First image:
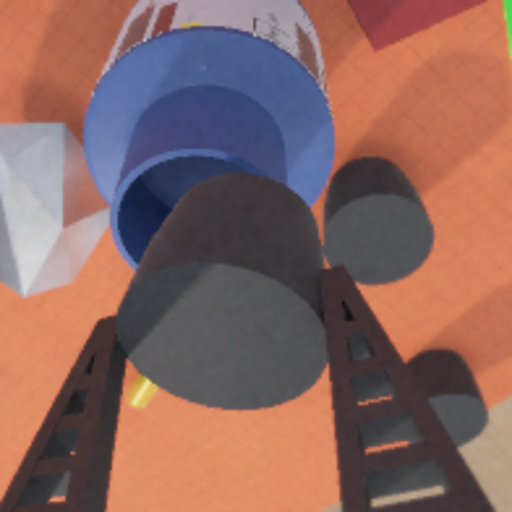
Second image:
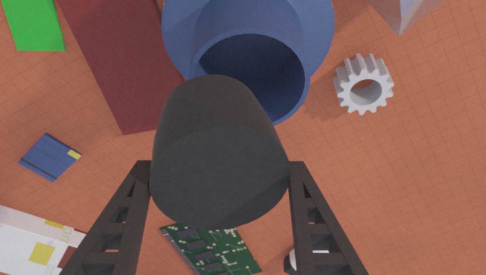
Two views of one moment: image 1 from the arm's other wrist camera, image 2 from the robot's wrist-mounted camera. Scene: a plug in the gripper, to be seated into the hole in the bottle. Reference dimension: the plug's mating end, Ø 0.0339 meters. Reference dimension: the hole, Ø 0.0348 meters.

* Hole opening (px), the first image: [198, 227]
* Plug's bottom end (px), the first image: [245, 233]
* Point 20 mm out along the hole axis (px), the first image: [192, 288]
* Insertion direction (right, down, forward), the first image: [0.01, -0.61, 0.79]
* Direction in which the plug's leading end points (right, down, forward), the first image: [0.13, -0.65, 0.74]
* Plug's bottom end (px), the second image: [210, 115]
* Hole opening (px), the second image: [249, 83]
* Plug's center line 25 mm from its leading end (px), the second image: [219, 172]
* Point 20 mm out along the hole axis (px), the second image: [250, 123]
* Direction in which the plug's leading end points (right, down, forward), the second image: [-0.14, -0.62, 0.77]
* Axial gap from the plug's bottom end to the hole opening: 11.6 mm
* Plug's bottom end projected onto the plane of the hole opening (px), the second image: [212, 93]
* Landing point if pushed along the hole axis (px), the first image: [246, 200]
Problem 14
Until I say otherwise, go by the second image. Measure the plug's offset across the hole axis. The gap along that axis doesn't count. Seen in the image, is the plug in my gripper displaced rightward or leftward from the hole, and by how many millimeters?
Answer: Leftward, 11.4 mm
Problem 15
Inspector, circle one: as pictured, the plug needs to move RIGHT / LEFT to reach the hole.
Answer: Right
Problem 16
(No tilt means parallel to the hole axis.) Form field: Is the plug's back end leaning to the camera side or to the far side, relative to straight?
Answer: The back end leans 1.7° to the camera side.
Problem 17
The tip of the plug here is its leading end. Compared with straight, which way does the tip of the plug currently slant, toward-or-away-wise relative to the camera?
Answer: Away from the camera
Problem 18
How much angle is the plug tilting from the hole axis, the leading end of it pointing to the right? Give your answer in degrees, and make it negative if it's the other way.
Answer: -8.0
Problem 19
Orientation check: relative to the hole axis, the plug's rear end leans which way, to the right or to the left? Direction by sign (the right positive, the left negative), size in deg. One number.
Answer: 8.0
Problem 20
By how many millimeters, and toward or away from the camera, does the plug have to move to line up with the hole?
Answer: 4.0 mm toward the camera.
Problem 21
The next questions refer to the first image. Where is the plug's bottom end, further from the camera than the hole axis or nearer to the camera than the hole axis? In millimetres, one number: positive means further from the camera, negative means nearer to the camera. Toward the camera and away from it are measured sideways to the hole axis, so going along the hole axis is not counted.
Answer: -7.6
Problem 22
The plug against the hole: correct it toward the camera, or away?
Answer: away
